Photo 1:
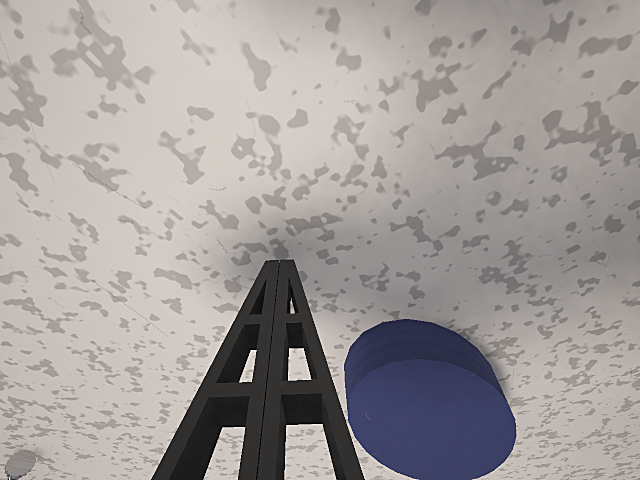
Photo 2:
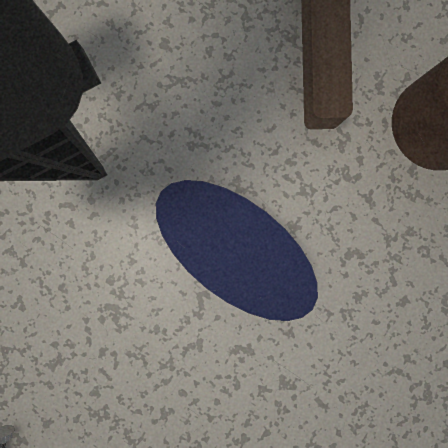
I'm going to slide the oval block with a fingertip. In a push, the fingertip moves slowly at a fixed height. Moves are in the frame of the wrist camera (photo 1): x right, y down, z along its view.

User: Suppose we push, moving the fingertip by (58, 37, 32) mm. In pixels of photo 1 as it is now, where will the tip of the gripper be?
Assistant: (443, 359)

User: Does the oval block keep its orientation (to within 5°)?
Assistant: No.
